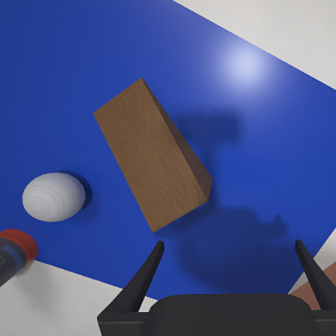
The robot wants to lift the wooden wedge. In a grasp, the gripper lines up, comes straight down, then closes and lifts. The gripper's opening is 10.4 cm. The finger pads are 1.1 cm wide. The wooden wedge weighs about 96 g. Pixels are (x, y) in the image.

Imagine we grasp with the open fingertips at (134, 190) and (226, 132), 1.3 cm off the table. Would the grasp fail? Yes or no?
No
